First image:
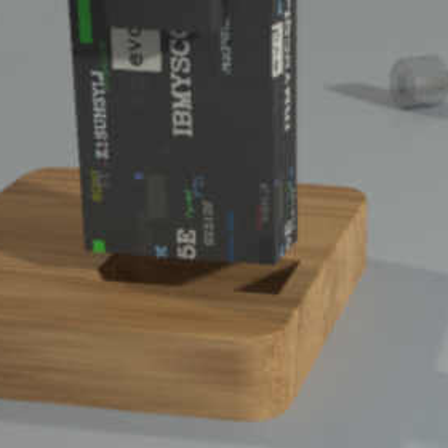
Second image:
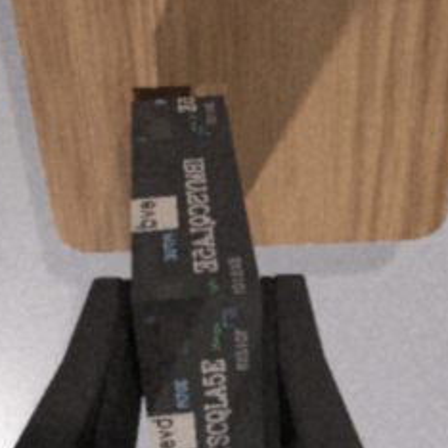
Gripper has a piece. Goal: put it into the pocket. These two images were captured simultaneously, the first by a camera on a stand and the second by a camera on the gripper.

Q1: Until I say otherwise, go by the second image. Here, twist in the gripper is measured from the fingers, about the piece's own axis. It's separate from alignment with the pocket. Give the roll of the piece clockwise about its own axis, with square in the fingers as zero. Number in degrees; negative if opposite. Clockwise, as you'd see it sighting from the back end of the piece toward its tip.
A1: 0.0

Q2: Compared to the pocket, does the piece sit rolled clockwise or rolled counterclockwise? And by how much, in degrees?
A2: 0.0°

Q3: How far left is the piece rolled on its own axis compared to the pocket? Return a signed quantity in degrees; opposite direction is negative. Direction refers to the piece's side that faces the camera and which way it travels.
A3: 0.0

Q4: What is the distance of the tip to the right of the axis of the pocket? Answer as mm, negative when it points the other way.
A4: -0.2

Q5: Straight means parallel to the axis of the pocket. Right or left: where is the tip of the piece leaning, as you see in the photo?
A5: left

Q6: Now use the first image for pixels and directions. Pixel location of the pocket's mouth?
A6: (196, 269)

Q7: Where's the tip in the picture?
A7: (193, 245)

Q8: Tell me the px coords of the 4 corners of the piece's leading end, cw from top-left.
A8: (84, 250), (118, 227), (297, 240), (274, 265)

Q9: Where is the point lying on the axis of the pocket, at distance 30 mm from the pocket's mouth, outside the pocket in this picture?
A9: (188, 126)

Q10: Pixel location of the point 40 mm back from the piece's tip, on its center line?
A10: (186, 45)

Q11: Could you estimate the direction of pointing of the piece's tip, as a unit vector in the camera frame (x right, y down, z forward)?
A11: [-0.03, 0.91, 0.42]

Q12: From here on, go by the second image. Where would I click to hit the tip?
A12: (183, 175)

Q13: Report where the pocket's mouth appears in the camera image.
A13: (185, 163)

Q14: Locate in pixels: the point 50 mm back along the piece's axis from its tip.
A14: (198, 331)

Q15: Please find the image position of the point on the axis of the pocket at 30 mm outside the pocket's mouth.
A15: (181, 244)

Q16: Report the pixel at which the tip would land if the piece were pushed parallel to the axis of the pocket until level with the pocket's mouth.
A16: (184, 162)

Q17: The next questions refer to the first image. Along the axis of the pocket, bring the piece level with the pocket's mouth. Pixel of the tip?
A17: (194, 269)

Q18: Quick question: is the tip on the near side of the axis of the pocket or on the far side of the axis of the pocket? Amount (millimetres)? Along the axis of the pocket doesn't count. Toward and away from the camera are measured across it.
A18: Near side, 0.1 mm

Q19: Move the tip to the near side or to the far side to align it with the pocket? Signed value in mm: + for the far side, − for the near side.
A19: 0.1
